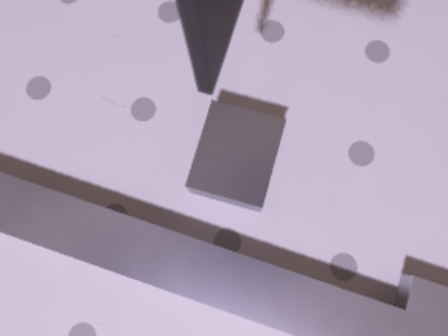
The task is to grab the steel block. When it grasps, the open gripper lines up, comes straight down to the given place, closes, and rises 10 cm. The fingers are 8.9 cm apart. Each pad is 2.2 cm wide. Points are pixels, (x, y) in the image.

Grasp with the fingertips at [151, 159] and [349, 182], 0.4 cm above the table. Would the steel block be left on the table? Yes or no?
No
